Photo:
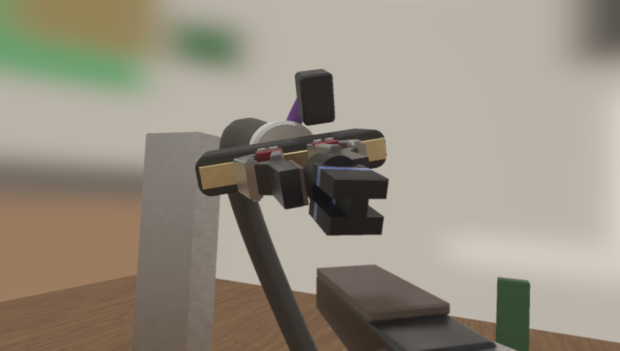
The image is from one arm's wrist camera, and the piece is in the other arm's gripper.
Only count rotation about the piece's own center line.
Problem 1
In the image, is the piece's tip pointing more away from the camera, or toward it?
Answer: toward
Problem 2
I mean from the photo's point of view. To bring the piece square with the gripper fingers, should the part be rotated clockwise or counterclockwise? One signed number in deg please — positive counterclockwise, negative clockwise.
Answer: 12
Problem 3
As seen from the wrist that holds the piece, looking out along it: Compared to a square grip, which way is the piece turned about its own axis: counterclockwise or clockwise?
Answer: counterclockwise
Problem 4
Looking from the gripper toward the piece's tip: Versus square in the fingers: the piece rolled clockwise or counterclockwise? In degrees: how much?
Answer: counterclockwise, 12°
